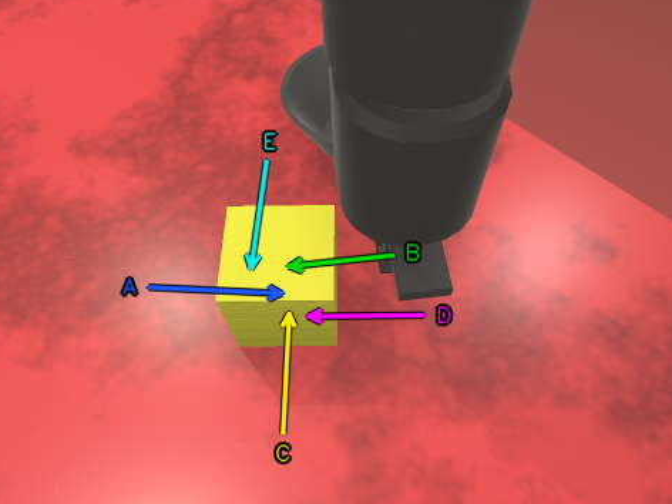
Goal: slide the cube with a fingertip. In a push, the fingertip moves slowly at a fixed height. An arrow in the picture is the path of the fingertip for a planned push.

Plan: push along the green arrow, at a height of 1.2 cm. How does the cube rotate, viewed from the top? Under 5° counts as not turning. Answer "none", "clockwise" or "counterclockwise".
counterclockwise
